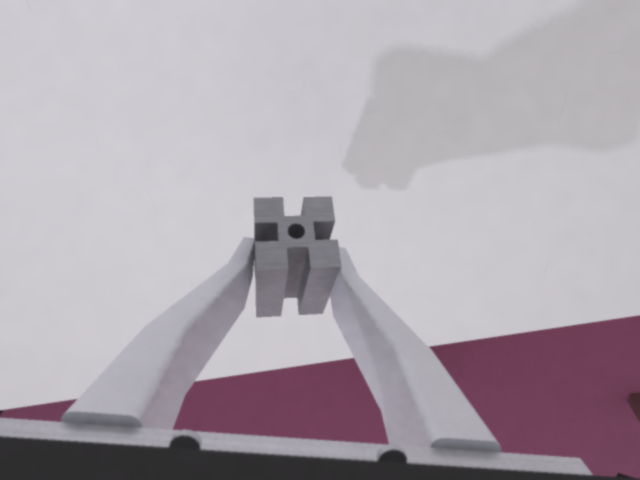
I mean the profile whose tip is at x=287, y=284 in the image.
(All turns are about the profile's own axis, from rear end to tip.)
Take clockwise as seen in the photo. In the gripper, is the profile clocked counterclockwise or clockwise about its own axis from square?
Counterclockwise
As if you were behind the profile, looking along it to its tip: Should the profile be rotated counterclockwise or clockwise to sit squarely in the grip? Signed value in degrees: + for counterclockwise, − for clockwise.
-8.9
